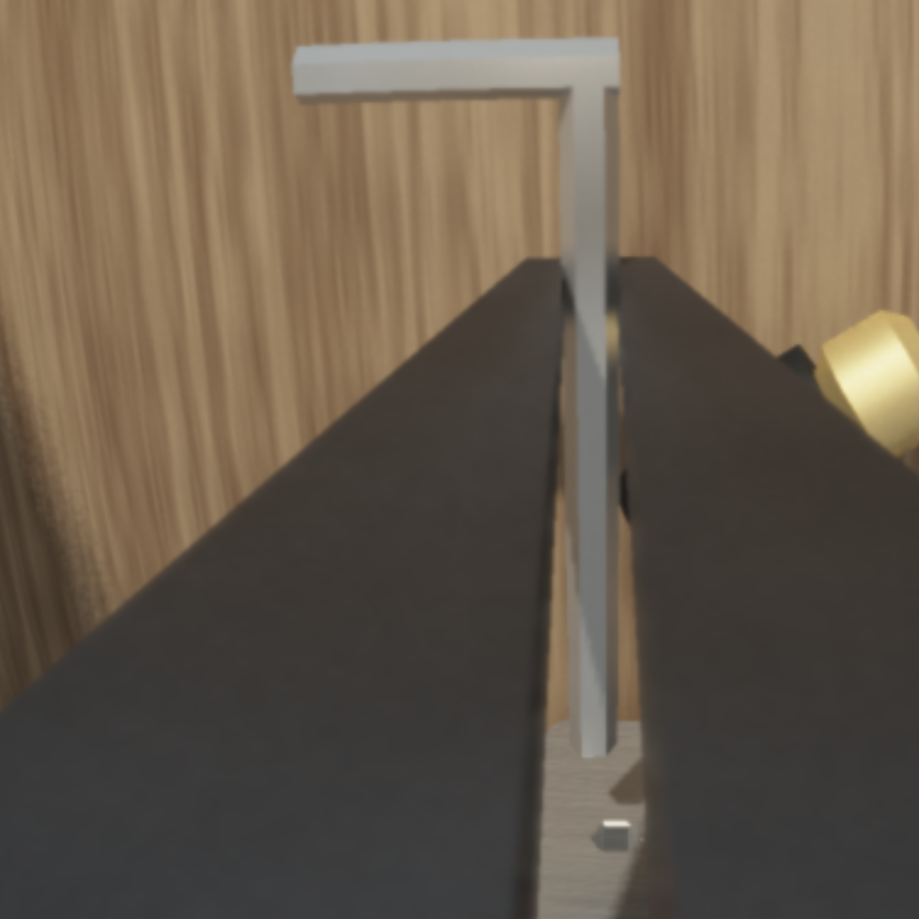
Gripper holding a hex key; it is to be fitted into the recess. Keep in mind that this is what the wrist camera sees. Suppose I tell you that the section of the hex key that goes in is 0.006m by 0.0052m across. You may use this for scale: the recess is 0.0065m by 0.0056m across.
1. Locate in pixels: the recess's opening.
(615, 836)

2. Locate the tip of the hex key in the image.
(593, 745)

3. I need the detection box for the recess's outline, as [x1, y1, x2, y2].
[591, 823, 638, 851]

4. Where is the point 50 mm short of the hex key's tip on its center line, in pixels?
(591, 381)

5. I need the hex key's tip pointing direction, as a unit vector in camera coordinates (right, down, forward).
[0.02, 0.95, 0.31]

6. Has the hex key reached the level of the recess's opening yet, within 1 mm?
no

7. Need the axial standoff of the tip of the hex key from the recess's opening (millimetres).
15.1 mm

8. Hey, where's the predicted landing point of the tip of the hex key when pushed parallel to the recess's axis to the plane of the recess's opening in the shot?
(592, 834)

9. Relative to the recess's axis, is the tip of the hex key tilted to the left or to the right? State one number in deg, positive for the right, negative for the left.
1

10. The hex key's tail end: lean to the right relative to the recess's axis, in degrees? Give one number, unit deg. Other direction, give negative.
-1

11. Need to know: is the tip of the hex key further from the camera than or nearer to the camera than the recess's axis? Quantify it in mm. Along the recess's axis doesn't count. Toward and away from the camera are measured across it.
further, 0.5 mm

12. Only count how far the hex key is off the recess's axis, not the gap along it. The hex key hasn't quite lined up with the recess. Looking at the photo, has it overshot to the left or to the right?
It has overshot to the left.

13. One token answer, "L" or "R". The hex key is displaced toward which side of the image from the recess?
L

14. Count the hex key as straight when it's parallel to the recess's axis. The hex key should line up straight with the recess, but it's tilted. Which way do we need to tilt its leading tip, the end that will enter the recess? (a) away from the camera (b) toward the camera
b

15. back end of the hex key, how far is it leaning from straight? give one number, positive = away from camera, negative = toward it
-4°
